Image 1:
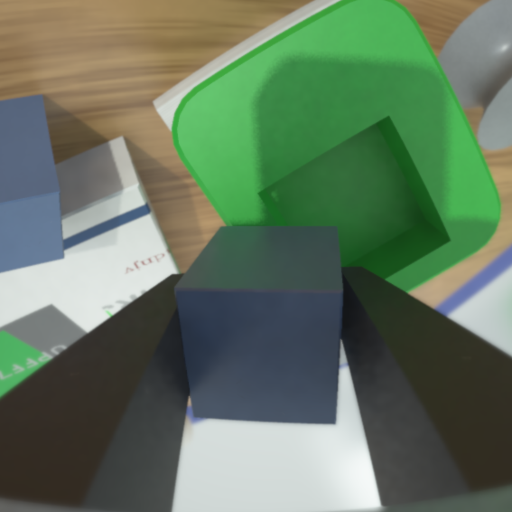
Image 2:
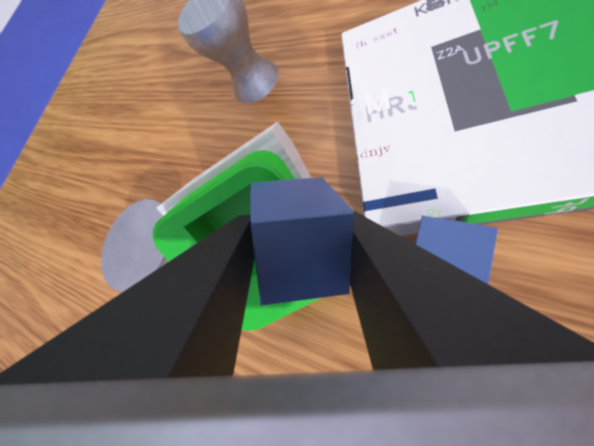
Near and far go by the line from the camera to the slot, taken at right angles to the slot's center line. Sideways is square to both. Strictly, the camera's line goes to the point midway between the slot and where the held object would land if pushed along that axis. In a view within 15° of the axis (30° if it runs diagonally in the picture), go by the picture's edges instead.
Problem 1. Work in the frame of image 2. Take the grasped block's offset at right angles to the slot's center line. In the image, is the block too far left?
No
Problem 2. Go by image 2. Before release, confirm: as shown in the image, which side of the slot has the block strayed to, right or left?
Right
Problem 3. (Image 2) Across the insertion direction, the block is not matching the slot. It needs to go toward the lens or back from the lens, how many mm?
Back from the lens, 15 mm.
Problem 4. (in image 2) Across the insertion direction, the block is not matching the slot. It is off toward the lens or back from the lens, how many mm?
Toward the lens, 15 mm.
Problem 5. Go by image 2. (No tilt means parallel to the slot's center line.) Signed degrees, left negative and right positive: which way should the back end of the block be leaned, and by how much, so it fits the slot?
-8°
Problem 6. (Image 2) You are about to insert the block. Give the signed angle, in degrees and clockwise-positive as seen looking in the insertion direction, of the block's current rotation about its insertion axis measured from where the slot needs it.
+30°
